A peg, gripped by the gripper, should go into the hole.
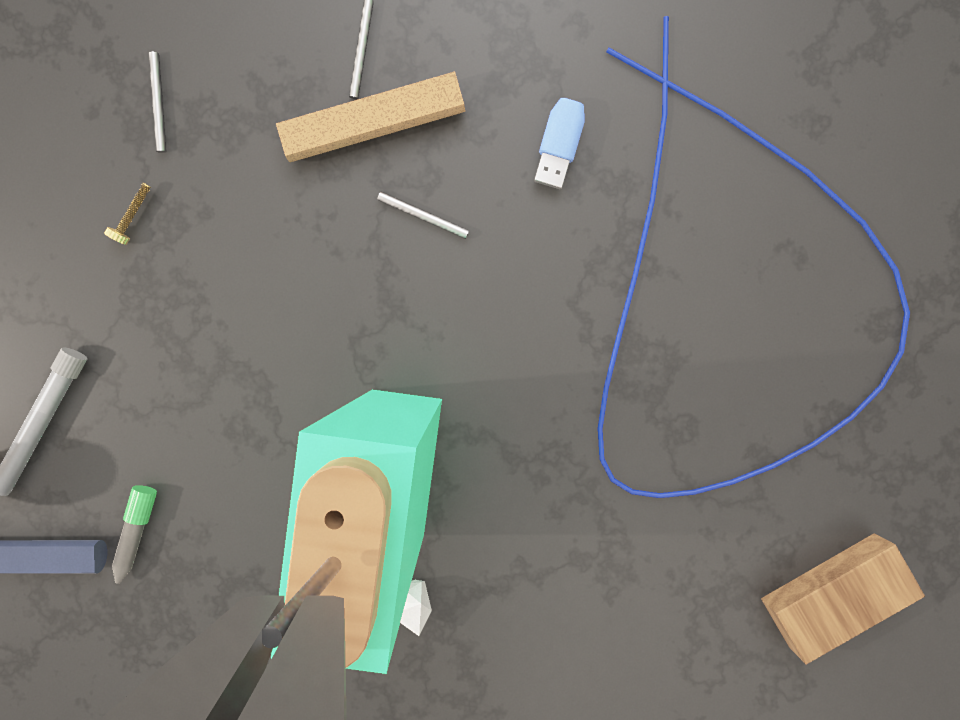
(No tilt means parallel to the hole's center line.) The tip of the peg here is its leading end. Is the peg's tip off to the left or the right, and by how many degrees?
The right, 4°
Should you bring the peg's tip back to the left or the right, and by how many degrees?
The left, 4°
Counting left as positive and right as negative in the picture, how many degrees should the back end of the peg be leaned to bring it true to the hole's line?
-4°
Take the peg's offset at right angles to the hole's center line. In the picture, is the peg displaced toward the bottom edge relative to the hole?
Yes
